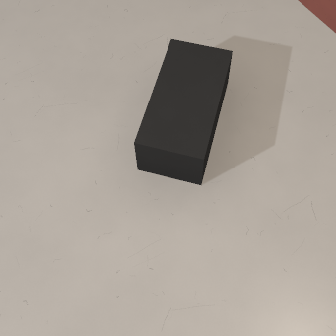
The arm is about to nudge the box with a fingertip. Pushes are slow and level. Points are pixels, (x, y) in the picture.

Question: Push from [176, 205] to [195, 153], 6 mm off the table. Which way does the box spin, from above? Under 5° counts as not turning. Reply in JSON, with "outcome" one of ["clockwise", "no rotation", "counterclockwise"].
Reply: {"outcome": "counterclockwise"}
